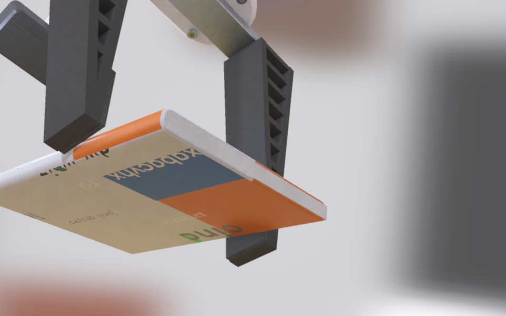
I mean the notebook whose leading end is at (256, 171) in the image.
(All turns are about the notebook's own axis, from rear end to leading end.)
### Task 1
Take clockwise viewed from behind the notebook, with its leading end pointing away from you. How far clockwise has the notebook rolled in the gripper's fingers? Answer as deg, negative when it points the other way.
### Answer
8.2
